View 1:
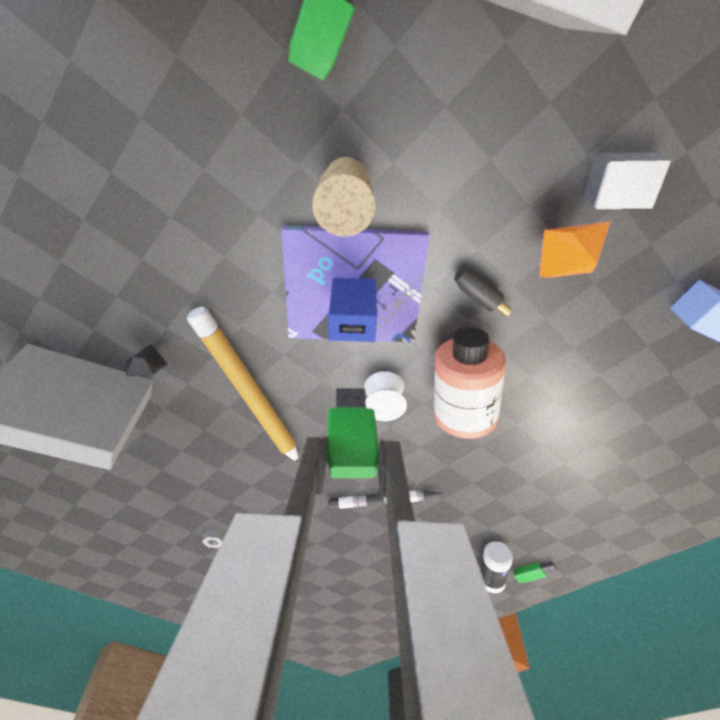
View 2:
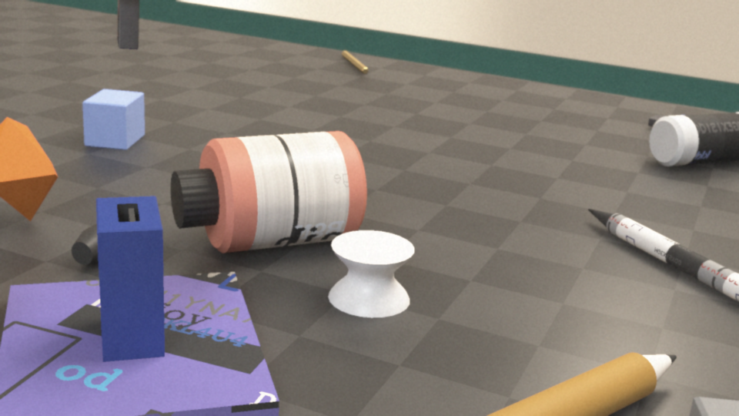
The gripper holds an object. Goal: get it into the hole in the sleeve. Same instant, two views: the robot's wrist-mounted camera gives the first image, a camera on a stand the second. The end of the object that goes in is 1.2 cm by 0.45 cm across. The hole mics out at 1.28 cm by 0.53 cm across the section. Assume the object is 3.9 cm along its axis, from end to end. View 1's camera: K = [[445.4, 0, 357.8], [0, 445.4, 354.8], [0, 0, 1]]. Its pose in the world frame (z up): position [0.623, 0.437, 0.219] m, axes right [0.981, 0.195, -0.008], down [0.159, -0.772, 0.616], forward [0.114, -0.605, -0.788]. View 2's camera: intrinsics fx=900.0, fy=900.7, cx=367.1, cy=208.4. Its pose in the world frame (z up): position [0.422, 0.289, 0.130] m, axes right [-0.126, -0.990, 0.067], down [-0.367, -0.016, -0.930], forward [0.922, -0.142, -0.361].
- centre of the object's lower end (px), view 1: (350, 391)
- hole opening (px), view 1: (352, 328)
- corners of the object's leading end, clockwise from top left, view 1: (336, 387), (365, 387), (365, 395), (335, 395)
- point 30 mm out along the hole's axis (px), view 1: (351, 368)
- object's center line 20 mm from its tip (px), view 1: (351, 429)
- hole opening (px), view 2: (128, 212)
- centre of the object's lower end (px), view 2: (127, 45)
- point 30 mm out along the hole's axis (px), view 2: (124, 98)
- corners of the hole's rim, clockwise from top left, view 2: (116, 203), (137, 203), (140, 221), (118, 222)
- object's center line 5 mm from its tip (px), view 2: (127, 24)
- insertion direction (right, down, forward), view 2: [-0.07, 0.93, 0.36]
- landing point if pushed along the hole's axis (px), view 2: (132, 212)
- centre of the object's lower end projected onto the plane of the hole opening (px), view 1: (352, 330)

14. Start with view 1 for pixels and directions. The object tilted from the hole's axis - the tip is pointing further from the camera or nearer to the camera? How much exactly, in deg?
3° nearer

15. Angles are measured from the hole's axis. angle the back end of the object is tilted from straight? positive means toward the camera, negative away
-3°

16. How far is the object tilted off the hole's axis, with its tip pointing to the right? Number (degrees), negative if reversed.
-3

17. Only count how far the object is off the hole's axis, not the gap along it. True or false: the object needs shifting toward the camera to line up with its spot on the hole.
True

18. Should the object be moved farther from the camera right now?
No

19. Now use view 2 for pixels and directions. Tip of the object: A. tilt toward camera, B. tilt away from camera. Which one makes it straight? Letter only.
B

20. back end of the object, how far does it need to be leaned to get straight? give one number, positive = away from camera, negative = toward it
-3°
